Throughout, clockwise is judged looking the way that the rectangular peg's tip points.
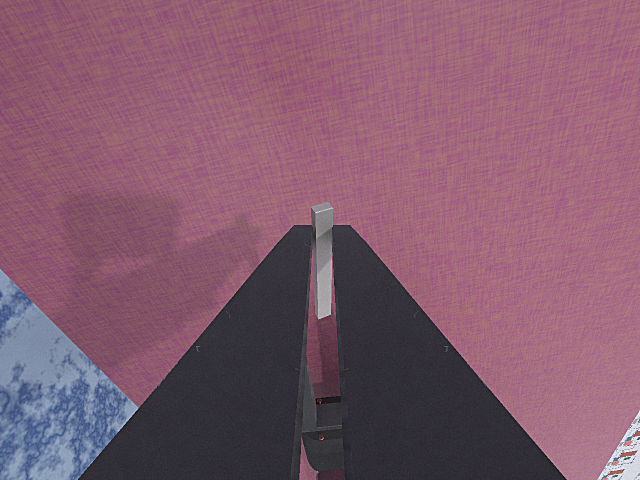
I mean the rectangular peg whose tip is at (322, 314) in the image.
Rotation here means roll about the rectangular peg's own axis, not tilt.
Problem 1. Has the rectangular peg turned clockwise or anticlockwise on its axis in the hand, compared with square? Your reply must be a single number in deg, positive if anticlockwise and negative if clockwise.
24

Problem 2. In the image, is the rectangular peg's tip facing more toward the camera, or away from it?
Away
